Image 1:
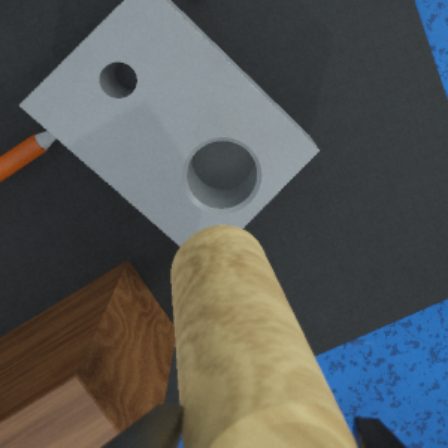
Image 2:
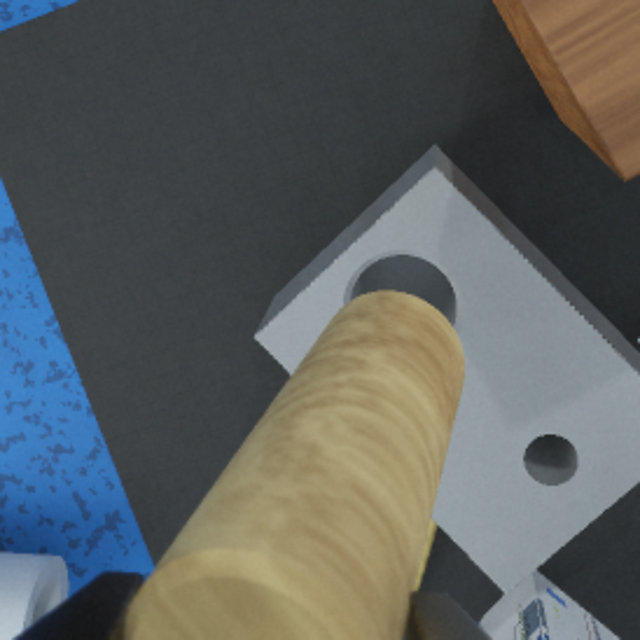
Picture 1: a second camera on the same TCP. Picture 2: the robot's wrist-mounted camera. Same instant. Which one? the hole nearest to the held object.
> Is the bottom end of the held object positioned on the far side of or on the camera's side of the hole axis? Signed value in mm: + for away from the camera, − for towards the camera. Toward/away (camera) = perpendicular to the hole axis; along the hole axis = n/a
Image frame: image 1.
+13.8
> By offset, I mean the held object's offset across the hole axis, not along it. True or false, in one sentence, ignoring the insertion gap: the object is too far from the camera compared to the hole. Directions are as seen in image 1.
True, it is too far from the camera.
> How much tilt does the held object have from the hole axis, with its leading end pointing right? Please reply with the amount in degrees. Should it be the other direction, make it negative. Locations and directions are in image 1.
-8
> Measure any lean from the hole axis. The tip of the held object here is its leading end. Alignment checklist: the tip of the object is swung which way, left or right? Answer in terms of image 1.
left
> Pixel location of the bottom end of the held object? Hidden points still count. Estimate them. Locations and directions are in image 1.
[218, 268]
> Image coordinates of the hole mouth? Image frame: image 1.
[222, 176]
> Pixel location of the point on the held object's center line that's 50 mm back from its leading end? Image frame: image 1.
[240, 348]
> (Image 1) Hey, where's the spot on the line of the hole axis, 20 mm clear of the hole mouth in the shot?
[221, 188]
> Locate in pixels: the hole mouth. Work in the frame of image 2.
[402, 309]
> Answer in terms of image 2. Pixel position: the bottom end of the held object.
[393, 358]
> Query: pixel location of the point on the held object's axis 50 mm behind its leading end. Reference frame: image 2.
[339, 477]
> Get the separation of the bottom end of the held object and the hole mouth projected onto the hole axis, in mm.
69.1 mm
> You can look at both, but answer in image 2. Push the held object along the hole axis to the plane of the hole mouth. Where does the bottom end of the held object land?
[403, 264]
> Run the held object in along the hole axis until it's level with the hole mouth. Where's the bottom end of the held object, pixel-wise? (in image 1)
[222, 205]
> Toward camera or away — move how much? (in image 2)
13.8 mm away from the camera.
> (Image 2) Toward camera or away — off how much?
13.8 mm toward the camera.
